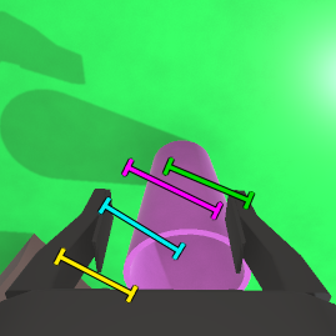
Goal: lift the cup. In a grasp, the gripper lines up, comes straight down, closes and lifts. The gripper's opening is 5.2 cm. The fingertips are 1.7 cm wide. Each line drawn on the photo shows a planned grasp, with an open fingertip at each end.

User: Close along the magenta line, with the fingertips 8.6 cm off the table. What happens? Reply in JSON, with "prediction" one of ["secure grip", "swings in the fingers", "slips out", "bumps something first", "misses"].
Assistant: {"prediction": "bumps something first"}
